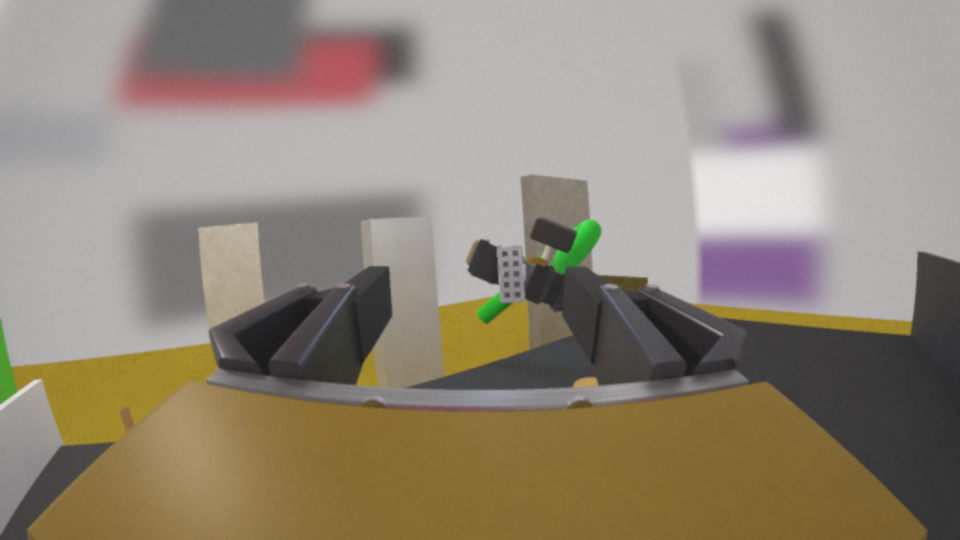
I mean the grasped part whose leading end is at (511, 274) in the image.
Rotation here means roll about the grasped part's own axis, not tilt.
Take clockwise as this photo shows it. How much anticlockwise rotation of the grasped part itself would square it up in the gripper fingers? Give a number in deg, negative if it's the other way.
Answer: -26
